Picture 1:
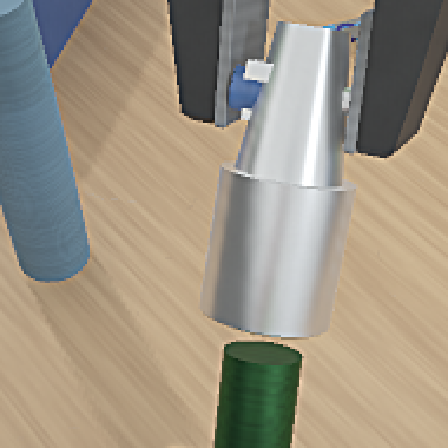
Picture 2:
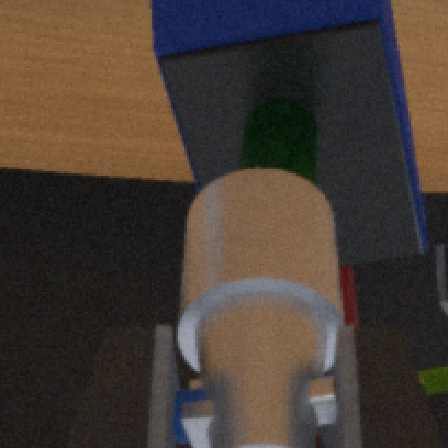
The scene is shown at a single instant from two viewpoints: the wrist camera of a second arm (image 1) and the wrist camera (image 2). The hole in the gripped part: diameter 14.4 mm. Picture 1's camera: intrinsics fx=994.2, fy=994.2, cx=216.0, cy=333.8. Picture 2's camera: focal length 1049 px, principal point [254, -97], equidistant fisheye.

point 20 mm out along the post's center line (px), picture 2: [268, 311]
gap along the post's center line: 5.0 mm
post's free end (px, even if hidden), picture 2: [274, 225]
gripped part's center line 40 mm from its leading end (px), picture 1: [305, 77]
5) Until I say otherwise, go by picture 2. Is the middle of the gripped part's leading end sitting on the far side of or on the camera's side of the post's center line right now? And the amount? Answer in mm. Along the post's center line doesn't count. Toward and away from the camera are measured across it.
camera's side, 3.9 mm
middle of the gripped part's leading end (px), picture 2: [260, 225]
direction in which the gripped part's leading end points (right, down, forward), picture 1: [-0.15, 0.94, 0.30]
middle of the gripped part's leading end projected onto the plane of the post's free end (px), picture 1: [260, 344]
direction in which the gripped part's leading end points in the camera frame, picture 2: [0.00, -0.37, 0.93]
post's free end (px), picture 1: [263, 352]
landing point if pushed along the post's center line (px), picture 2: [262, 205]
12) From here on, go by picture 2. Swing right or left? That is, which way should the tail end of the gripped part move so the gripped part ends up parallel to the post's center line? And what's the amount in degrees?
left, 3°
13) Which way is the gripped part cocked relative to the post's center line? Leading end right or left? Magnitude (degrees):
left, 3°
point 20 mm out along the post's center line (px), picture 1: [276, 235]
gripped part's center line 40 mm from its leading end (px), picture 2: [262, 425]
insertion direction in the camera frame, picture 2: [0.06, -0.37, 0.93]
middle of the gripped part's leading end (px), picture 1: [264, 316]
